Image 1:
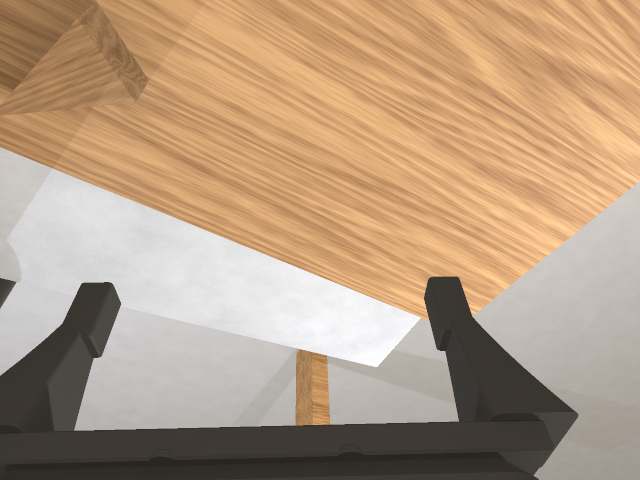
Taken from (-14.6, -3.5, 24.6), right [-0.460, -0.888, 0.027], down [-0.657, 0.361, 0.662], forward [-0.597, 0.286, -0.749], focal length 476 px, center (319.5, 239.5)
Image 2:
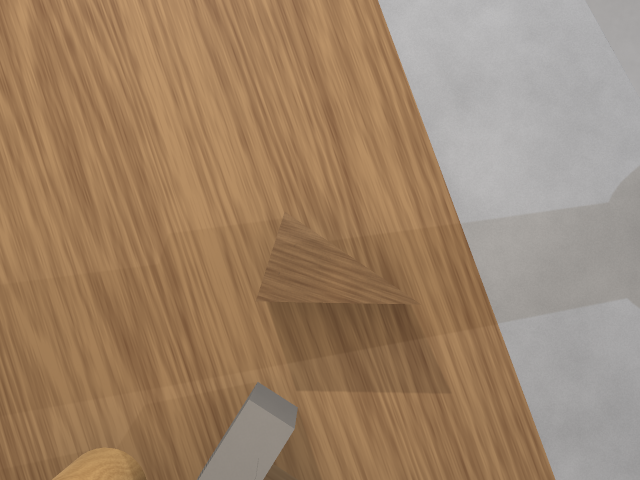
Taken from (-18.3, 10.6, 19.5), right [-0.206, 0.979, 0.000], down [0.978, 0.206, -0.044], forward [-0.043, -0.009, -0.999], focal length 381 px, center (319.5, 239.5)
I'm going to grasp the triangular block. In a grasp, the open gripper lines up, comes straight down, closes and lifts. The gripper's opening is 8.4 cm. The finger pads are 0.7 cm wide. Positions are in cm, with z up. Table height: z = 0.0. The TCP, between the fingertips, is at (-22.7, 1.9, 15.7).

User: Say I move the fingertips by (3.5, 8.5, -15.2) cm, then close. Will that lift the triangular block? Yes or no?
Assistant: No
